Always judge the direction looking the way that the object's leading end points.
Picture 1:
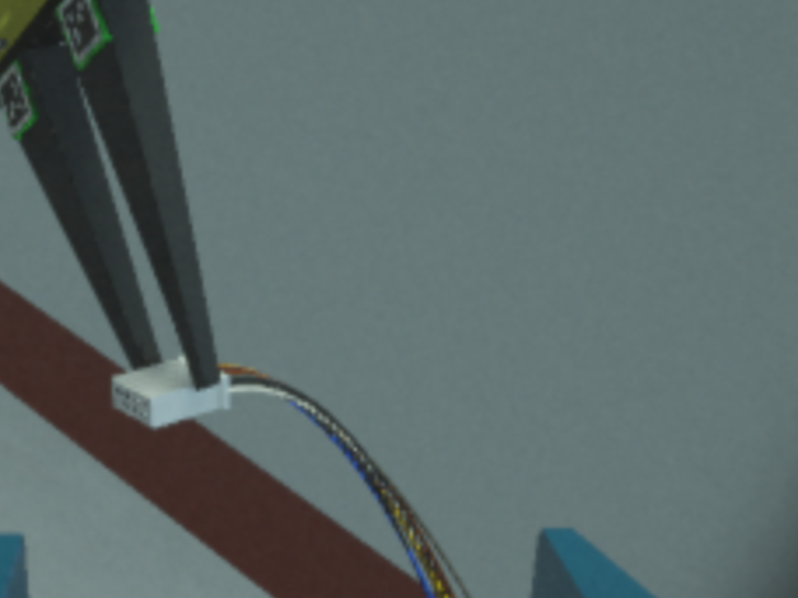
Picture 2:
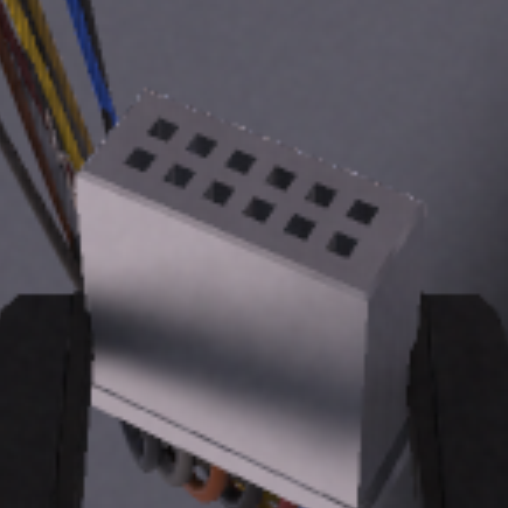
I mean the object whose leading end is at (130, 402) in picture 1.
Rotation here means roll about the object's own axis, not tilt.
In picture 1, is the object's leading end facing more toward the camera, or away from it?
toward
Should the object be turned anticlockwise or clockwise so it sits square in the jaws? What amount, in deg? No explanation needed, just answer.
clockwise, 29 deg
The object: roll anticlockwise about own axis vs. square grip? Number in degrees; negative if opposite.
29
